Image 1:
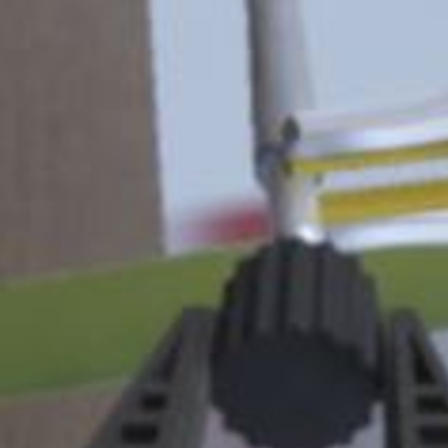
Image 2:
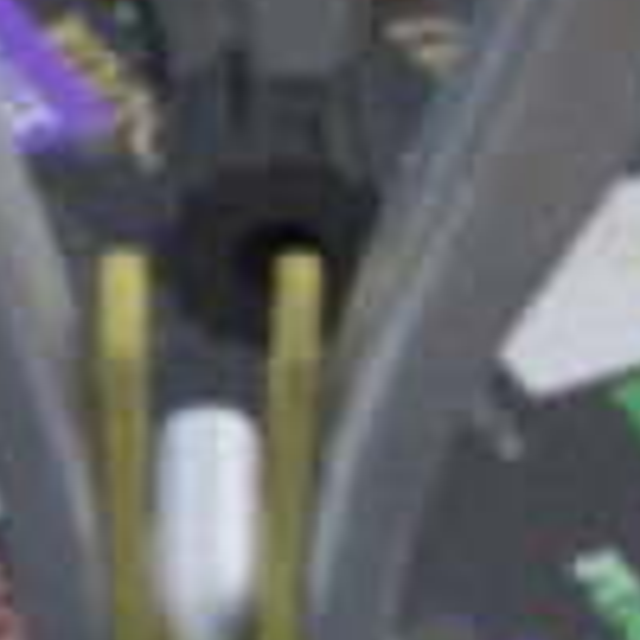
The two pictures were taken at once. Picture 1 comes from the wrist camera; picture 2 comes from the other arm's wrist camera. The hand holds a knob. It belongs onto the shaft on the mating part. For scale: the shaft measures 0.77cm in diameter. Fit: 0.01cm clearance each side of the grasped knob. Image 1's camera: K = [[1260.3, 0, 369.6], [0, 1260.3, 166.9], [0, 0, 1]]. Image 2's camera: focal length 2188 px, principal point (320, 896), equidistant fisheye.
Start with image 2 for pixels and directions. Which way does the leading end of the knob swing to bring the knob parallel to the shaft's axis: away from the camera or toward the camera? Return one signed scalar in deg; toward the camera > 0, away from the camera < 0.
-5
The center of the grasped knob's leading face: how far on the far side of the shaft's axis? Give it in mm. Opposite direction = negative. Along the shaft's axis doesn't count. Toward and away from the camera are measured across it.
1
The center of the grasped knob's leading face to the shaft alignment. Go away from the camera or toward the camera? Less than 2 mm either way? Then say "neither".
neither
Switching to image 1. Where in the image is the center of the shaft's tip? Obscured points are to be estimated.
(297, 252)
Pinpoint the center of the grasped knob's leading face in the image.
(301, 301)
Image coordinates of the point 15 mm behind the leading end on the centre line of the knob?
(296, 375)
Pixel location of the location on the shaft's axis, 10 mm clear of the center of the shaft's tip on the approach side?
(301, 291)
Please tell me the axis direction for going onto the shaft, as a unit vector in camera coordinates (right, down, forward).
[-0.10, -0.49, 0.87]
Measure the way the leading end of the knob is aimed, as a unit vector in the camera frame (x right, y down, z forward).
[-0.01, -0.51, 0.86]
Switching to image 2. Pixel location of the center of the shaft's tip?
(207, 435)
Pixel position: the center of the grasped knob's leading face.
(281, 259)
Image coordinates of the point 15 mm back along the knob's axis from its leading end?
(275, 156)
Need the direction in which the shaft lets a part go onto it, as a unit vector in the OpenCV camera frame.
[0.02, 0.86, -0.51]
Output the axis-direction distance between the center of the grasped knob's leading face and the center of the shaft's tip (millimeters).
21 mm
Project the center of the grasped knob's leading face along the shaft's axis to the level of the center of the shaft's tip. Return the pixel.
(284, 442)
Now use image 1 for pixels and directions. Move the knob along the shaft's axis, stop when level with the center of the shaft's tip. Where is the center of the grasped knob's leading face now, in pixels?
(293, 219)
